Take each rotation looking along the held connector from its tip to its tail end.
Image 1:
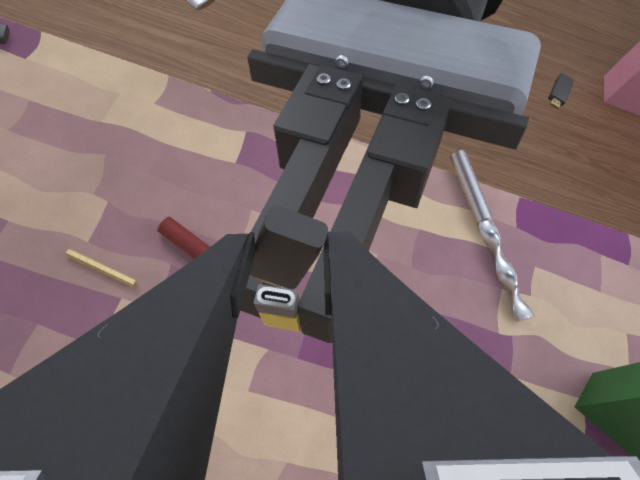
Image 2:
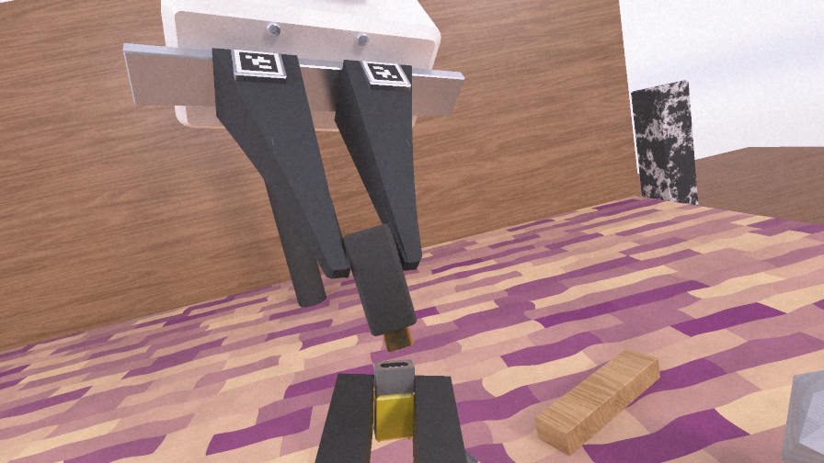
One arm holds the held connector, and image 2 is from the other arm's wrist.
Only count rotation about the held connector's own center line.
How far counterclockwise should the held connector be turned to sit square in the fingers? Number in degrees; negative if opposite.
-17
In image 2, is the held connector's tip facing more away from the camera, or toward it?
away
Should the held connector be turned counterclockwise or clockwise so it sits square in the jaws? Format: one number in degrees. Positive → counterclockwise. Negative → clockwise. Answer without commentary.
-17
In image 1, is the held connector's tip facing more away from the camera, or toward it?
away
